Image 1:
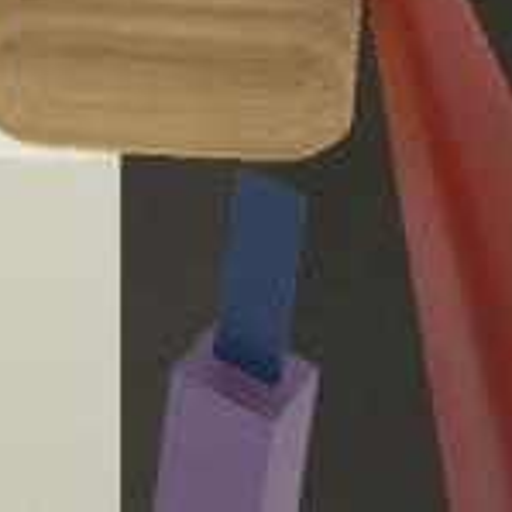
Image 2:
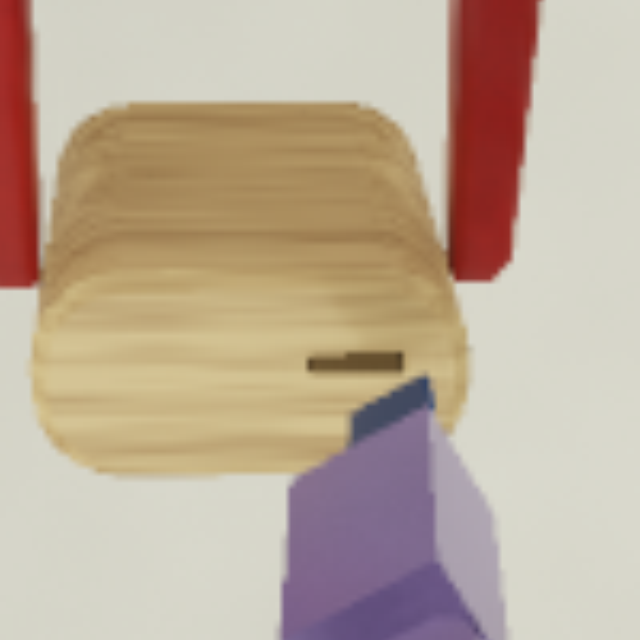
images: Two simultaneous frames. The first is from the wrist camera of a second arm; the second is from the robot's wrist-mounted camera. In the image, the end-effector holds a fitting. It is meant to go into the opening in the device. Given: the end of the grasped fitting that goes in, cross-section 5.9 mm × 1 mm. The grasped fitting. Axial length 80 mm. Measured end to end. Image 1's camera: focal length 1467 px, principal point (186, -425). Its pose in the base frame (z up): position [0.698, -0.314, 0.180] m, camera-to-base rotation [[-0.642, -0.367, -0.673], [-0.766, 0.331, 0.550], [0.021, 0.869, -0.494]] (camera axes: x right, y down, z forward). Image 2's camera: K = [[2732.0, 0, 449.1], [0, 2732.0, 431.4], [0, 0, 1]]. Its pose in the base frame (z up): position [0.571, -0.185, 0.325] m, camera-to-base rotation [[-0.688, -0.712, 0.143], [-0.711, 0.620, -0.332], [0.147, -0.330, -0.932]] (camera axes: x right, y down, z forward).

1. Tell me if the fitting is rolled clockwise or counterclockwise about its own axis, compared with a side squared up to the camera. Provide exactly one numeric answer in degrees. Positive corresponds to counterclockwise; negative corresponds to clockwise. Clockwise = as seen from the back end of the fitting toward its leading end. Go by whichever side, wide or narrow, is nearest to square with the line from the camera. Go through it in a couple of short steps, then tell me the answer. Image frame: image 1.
Across its leading end, its midline runs from (238, 169) to (305, 199)
Square to the camera, that would run from (234, 177) to (309, 191)
So it's rolled about 23° counterclockwise
Answer: 23
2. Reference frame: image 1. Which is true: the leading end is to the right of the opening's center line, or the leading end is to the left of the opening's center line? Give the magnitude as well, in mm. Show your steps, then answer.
Leading end at (271, 184), opening at (253, 120)
Gap along the axis ≈ 5.5 mm
Pushed straight in, it lands at (276, 119)
Its miss has a component of 22.7 px right
Scale that way ≈ 13.13 px/mm
Offset = 22.7 / 13.13 = 1.7 mm
Answer: 1.7 mm right
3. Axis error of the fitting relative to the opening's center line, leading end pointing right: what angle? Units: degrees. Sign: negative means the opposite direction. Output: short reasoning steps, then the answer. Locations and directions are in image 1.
Leading end at (271, 184)
20 mm back along its center line: (240, 410)
If it were straight, that would be at (256, 408)
The difference has a component of 15.7 px left
At about 12.57 px/mm, that's 15.7 / 12.57 = 1.2 mm
Its back end leans asin(1.2 / 20) = 3° that way, so its leading end points right
Answer: 3
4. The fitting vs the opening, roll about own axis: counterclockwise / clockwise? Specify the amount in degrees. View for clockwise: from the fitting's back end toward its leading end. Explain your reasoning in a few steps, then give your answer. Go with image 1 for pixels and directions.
Across its leading end, its midline runs from (238, 169) to (305, 199)
Matched to the opening, that would run from (233, 179) to (309, 188)
So it's rolled about 30° counterclockwise
Answer: 30° counterclockwise
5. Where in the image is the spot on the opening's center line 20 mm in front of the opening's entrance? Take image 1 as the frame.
(238, 350)
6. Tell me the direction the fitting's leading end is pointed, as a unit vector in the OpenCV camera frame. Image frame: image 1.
[0.11, -0.98, -0.18]
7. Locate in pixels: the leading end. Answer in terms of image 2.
(390, 399)
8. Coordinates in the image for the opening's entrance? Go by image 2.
(357, 363)
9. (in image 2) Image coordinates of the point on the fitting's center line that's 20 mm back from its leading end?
(393, 521)
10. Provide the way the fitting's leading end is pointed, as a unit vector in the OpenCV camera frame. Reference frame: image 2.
[-0.03, -0.36, 0.93]
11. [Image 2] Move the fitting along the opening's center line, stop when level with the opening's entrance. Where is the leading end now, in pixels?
(384, 368)
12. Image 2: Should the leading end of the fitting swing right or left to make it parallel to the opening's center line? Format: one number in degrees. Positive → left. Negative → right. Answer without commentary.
3
